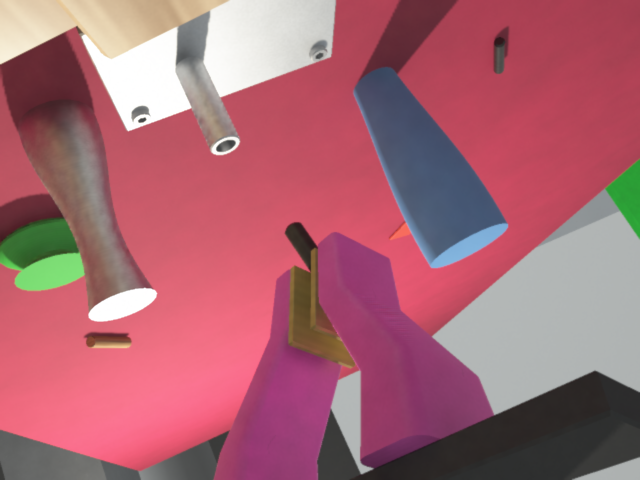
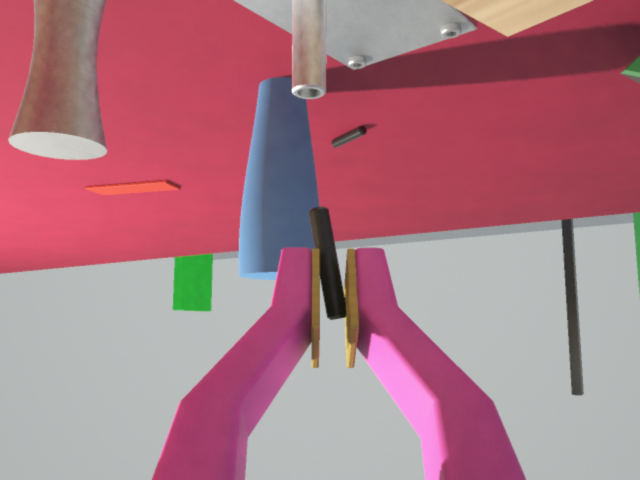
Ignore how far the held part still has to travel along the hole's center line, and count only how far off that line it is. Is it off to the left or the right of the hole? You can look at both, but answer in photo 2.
right
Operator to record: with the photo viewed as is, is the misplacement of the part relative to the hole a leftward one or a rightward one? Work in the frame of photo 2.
Rightward
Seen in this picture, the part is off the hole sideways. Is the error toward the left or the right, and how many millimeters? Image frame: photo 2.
Toward the right, 2 mm
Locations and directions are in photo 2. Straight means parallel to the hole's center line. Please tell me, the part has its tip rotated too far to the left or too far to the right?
Too far to the left.
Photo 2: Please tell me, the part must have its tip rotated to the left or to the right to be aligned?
To the right.
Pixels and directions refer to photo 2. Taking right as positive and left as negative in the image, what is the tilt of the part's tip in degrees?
-10°
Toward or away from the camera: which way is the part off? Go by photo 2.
Away from the camera
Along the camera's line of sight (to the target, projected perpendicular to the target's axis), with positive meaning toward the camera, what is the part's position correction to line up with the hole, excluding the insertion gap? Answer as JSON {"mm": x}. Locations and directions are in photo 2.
{"mm": 7}
